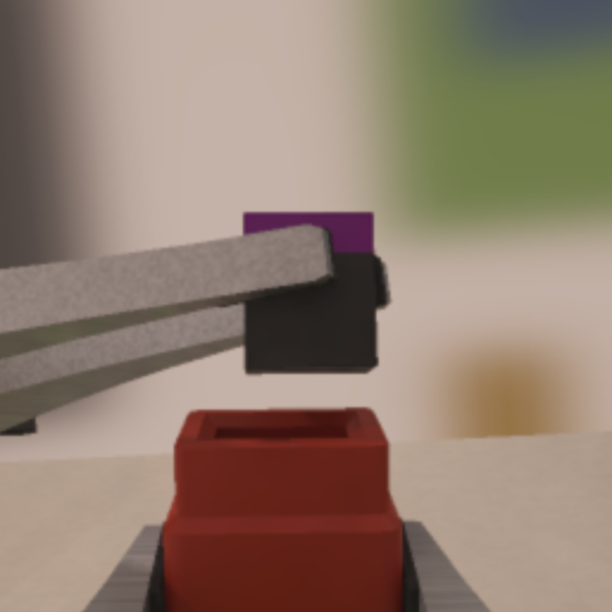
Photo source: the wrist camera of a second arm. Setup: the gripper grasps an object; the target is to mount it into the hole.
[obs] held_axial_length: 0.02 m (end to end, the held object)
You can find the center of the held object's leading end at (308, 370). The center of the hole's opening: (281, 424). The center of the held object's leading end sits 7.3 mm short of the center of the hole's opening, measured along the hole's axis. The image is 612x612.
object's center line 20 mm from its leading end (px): (306, 225)
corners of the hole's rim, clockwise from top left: (216, 415), (345, 413), (351, 434), (210, 436)
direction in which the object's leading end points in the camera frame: [0.01, 0.98, -0.20]
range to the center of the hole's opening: 13.1 cm
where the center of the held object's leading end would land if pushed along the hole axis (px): (309, 424)
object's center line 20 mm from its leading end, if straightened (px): (306, 221)
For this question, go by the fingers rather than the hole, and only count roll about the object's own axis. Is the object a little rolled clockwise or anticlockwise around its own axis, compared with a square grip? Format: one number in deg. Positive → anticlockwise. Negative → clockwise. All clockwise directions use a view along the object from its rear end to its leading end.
27
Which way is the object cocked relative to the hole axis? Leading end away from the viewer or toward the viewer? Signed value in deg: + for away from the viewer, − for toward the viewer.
-14
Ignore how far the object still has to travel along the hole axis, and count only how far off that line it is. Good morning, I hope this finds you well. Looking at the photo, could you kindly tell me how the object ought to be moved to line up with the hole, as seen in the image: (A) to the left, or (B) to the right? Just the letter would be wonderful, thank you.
A
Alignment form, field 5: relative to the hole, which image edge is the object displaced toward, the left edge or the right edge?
Right edge
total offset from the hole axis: 3.9 mm
